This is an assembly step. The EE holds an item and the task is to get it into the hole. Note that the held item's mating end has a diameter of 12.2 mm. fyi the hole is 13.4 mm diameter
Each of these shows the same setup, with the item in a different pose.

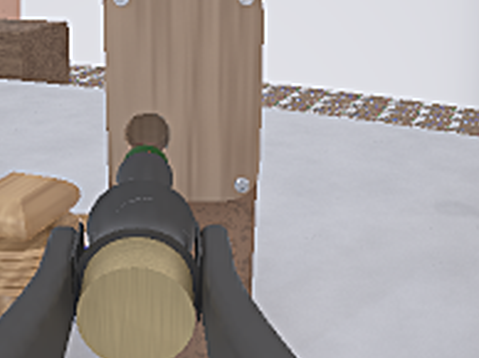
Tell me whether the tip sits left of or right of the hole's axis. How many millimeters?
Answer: 0.0 mm
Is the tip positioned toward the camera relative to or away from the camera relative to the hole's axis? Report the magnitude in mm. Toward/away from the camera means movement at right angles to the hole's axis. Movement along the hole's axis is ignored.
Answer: 0.2 mm toward
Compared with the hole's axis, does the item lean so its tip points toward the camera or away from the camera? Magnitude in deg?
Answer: 0°
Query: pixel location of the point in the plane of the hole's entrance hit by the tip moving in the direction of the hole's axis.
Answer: [147, 134]

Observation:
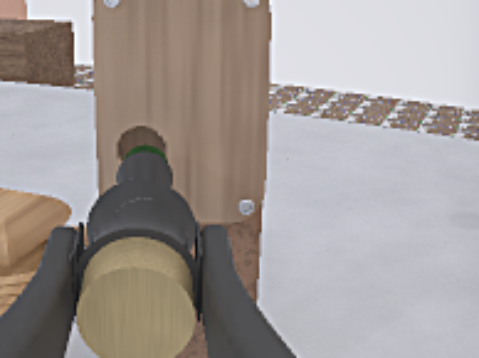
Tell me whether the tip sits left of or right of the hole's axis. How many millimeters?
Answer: 1.5 mm right
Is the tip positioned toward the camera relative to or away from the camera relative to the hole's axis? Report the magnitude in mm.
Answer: 1.4 mm away
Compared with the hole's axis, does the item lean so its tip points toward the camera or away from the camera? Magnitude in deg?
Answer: 0°
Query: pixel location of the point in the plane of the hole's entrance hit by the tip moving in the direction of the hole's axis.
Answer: [146, 156]

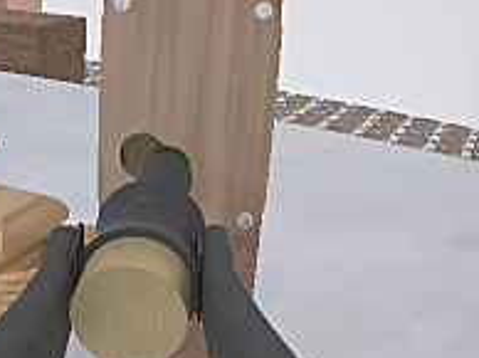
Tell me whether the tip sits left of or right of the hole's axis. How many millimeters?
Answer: 6.8 mm right
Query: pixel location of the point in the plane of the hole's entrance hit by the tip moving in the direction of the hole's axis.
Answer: [168, 159]

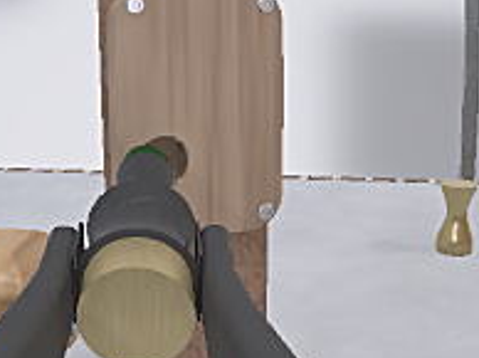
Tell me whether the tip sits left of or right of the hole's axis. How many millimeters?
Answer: 5.7 mm left
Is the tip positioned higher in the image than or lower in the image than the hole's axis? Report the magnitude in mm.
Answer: 0.5 mm lower
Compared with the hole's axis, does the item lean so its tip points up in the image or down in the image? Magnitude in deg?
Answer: 8° up
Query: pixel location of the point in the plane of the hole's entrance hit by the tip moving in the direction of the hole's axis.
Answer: [144, 164]

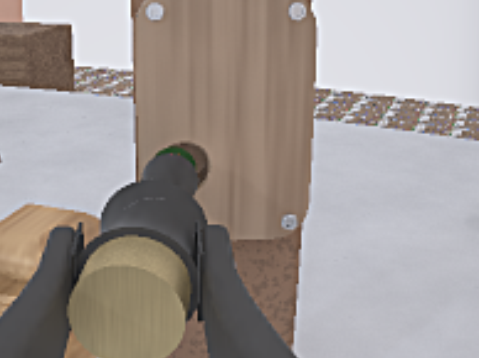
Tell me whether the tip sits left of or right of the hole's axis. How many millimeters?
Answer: 2.9 mm left
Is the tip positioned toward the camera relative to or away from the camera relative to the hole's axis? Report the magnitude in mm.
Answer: 1.0 mm toward
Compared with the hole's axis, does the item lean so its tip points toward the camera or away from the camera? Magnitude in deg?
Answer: 1° away
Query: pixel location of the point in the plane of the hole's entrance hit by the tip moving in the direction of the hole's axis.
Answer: [173, 164]

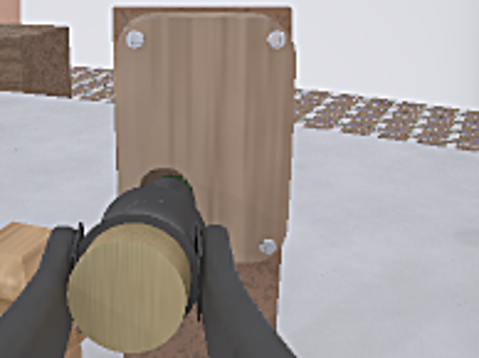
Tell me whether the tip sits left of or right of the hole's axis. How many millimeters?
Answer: 2.0 mm right
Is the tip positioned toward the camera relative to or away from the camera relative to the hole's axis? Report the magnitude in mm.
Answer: 0.1 mm toward
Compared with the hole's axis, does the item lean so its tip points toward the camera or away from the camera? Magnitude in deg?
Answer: 9° away
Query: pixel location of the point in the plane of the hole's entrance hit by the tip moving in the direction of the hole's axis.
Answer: [171, 192]

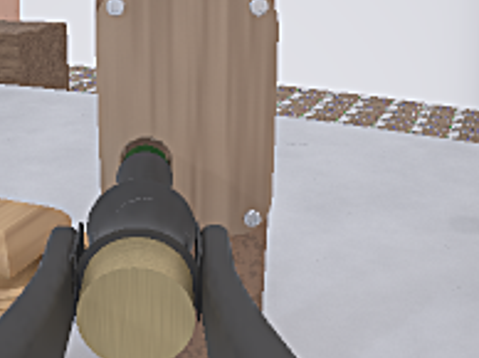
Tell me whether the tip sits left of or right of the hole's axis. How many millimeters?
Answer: 0.0 mm
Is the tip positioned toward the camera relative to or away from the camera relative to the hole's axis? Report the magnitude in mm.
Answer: 0.0 mm
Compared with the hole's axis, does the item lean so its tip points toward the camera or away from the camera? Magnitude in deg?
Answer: 0°
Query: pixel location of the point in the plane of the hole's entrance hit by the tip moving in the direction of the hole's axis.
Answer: [146, 162]

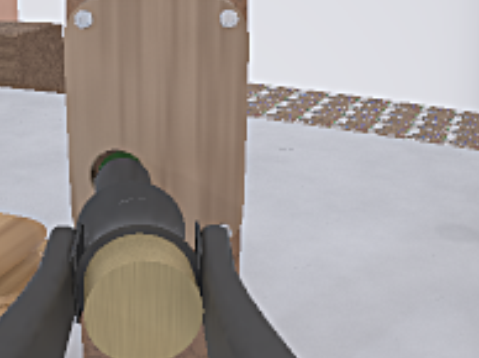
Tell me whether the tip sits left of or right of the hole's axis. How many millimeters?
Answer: 1.3 mm right
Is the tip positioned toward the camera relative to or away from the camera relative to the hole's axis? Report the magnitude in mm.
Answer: 1.2 mm toward
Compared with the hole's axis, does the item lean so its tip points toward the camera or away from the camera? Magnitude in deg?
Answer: 3° away
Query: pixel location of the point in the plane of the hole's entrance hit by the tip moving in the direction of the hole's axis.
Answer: [121, 172]
